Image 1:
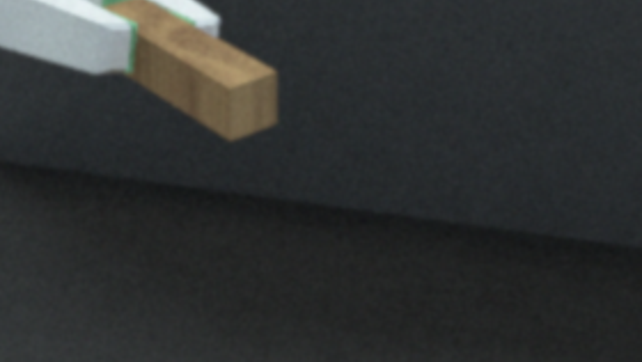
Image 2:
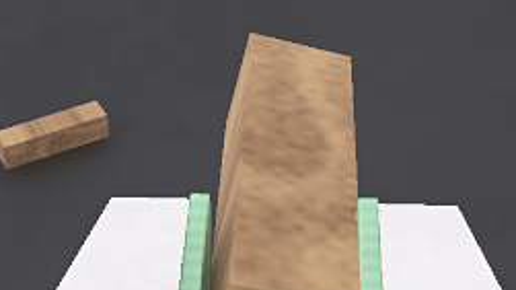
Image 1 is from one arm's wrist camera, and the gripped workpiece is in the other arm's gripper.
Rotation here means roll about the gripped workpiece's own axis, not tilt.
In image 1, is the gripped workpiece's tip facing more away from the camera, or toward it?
Toward
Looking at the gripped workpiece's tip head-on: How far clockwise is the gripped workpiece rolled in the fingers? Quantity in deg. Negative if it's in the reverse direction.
-13
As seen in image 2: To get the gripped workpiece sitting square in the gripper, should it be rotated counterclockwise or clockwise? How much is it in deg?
Counterclockwise, 13 degrees
